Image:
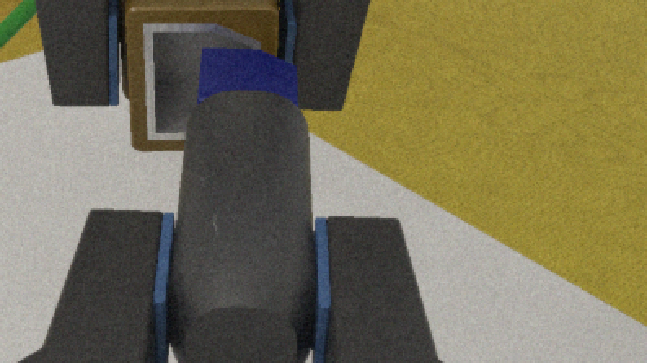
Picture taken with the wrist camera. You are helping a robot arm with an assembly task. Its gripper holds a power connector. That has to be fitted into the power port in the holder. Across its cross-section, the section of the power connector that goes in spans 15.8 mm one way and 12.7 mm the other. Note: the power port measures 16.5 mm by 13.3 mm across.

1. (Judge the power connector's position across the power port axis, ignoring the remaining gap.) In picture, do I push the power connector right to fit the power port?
No
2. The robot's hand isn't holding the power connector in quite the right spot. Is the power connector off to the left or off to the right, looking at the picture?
It's off to the right.
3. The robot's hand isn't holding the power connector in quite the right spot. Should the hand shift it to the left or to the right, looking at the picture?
It should shift it to the left.
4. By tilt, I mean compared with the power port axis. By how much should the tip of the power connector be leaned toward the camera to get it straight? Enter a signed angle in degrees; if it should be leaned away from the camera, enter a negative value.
2°
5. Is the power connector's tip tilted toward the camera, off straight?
No.
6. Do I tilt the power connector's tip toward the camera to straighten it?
Yes.
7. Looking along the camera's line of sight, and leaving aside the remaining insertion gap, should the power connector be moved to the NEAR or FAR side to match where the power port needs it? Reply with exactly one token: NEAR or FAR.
NEAR
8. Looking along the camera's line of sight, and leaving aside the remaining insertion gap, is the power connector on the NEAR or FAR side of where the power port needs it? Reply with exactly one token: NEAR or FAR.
FAR
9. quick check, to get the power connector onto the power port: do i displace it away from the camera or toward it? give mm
toward the camera, 1.3 mm
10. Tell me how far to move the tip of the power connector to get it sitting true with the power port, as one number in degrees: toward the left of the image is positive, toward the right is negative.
4°
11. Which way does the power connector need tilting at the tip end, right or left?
Left
